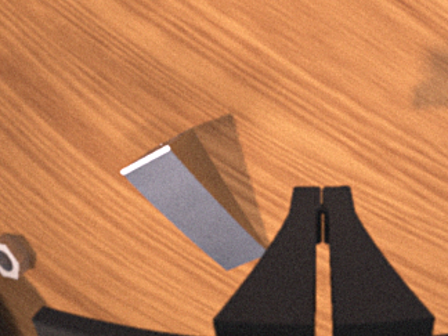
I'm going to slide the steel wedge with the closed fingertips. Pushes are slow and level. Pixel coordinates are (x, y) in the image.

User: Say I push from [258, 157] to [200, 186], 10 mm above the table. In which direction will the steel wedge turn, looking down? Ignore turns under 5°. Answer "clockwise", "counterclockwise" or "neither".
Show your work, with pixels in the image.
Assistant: In the image, it goes mostly left.
The center of mass is at [191, 193]. Projected to the push's height, it's at [194, 190].
The push's line passes through the center of mass.
Pushing left, through the center of mass, slides it with almost no turn.
Answer: neither
